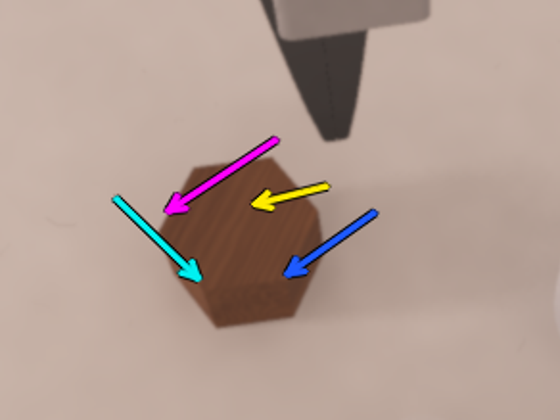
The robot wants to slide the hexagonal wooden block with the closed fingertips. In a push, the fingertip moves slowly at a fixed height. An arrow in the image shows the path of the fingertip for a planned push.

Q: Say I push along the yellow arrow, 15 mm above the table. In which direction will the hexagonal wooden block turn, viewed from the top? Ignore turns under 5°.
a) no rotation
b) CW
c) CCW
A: c
